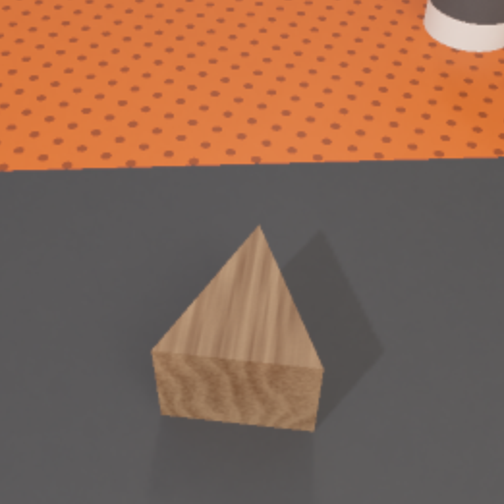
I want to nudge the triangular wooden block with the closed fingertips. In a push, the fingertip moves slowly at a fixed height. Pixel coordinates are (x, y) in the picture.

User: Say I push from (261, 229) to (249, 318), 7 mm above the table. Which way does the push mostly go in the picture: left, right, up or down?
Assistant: down

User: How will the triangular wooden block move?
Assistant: It slides along with almost no turn.
